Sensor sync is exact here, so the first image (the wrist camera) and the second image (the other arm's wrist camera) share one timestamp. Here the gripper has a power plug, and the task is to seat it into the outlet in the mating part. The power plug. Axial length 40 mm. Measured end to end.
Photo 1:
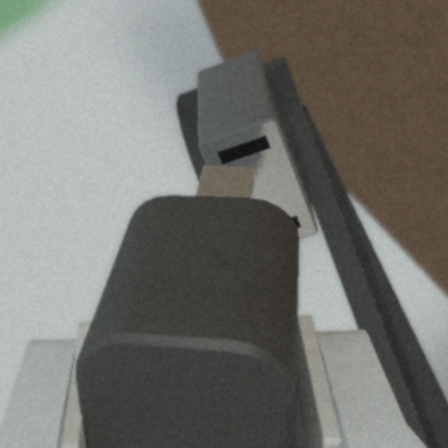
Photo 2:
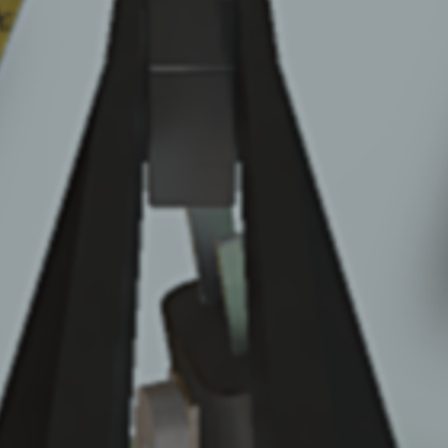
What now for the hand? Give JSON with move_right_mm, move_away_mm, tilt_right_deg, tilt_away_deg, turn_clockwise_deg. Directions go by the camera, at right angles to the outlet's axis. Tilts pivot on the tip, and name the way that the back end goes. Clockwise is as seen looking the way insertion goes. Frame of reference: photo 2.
{"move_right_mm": -3.9, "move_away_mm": -1.7, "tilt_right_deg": -8, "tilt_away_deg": -1, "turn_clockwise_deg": -19}
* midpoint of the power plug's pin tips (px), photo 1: (230, 214)
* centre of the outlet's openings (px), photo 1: (260, 190)
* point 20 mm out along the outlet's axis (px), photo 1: (274, 275)
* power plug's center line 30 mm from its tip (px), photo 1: (200, 383)
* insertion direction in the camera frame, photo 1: [0.04, -0.39, 0.92]
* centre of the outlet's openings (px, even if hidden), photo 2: (191, 172)
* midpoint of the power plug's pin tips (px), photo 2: (221, 211)
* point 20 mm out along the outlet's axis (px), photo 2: (191, 305)
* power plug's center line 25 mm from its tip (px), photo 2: (246, 367)
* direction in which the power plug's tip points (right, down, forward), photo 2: [-0.14, -0.94, -0.31]
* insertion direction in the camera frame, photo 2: [0.00, -0.95, -0.30]
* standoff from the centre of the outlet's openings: 7 mm
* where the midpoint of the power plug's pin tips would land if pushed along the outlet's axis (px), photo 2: (222, 166)
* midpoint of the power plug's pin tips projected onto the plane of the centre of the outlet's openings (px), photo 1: (227, 189)
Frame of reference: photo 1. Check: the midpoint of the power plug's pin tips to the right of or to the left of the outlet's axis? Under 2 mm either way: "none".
left
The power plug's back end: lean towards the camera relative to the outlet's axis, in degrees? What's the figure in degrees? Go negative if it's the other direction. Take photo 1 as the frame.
-1
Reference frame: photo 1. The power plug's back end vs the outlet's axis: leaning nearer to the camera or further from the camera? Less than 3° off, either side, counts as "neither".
neither
